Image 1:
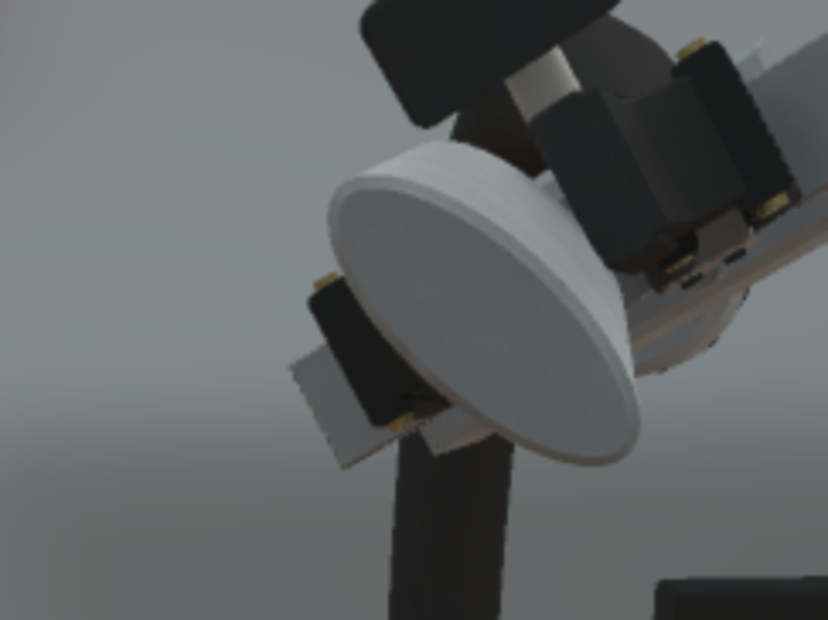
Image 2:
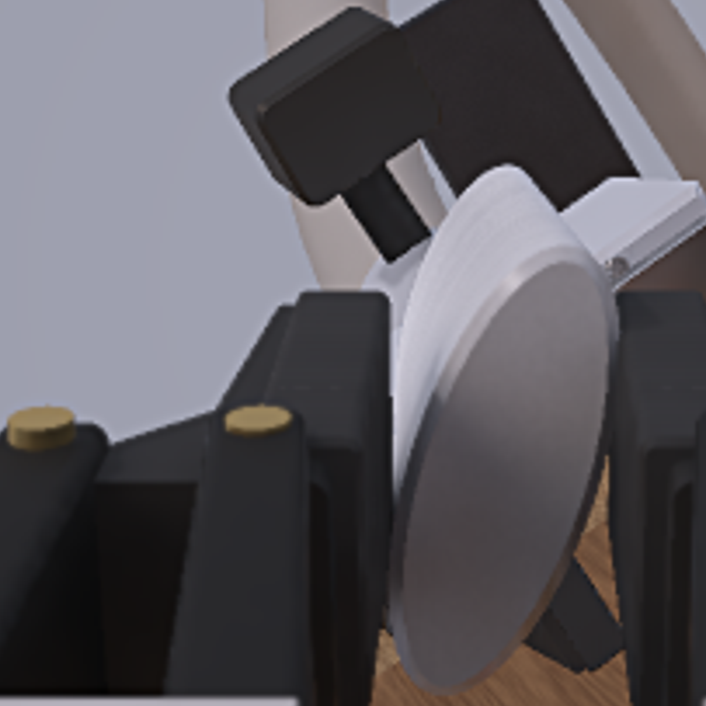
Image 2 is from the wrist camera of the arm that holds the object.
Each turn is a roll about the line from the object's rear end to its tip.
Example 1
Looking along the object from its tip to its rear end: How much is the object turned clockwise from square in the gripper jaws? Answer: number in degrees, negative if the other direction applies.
-18

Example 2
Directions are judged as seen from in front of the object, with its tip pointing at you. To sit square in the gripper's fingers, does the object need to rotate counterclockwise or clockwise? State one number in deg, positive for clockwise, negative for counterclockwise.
18
